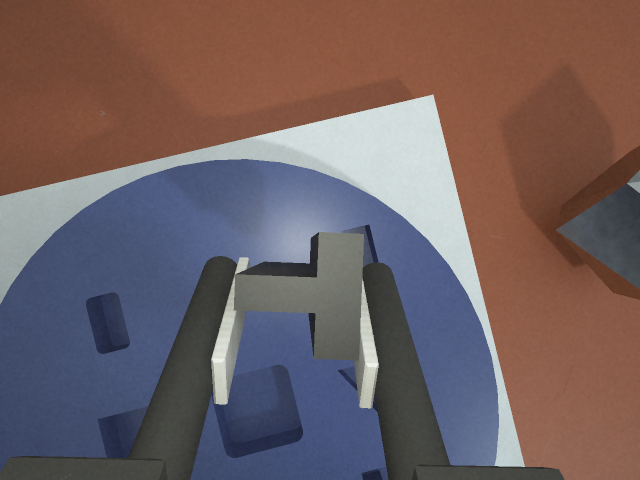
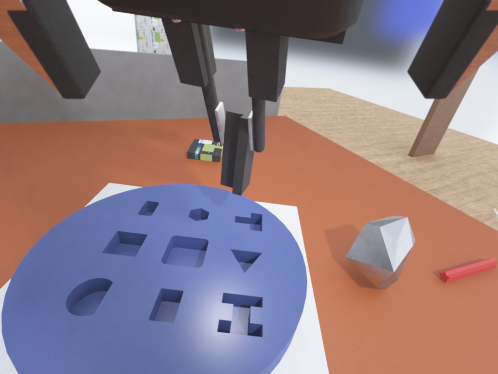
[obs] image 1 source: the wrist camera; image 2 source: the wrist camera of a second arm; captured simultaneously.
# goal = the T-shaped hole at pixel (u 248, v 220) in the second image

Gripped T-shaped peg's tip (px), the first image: [299, 273]
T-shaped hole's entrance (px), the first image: [345, 264]
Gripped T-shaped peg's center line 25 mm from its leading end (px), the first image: [299, 278]
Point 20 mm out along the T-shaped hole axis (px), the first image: [350, 266]
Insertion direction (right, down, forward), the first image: [-0.04, 0.01, 1.00]
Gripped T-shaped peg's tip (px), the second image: [233, 186]
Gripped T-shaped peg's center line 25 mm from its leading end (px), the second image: [236, 162]
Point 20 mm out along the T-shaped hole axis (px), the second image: [251, 204]
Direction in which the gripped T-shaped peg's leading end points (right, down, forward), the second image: [-0.12, 0.85, 0.51]
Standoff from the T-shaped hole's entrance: 36 mm
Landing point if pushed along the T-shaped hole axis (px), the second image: [230, 216]
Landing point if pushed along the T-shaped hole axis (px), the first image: [299, 267]
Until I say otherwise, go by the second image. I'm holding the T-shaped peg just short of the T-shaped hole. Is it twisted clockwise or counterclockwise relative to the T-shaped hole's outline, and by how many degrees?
Clockwise, 16.2 degrees.
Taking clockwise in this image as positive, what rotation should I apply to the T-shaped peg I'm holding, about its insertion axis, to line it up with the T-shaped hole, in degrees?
-16.2°
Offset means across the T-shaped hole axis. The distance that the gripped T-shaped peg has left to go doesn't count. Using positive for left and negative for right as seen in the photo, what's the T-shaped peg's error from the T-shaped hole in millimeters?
+19 mm
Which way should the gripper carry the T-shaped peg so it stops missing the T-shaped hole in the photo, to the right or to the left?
It should carry it to the right.
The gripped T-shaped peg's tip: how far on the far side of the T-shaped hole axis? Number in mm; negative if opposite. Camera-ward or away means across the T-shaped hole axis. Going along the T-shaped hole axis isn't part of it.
+3
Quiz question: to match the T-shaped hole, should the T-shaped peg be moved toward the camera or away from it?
Toward it
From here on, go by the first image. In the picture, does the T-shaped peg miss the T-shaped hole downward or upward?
It misses downward in the picture.
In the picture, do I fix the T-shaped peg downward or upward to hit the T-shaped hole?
Fix it upward in the picture.
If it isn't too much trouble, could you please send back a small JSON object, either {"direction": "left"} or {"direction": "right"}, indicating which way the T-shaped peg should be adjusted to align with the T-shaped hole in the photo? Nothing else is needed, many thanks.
{"direction": "right"}
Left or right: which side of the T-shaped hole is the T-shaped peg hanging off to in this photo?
left
